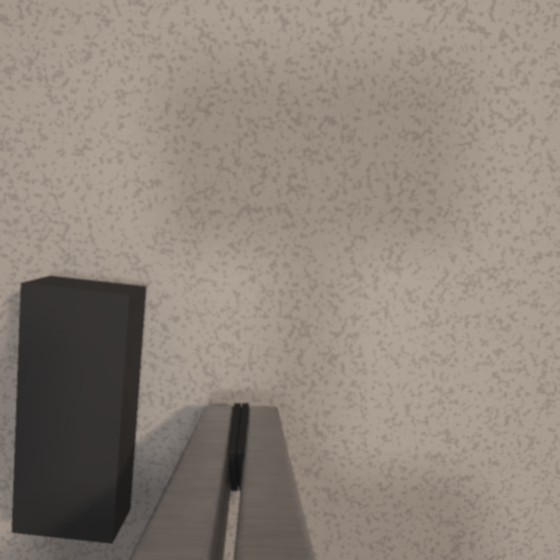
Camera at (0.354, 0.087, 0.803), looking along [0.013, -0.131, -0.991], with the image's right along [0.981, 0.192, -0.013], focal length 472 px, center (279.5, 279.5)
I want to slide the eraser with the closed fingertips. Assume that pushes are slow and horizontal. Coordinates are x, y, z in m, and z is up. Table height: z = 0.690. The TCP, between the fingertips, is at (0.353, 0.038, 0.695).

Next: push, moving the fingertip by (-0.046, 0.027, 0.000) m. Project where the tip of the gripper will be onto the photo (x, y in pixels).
(70, 274)

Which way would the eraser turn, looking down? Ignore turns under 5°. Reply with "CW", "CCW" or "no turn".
CCW
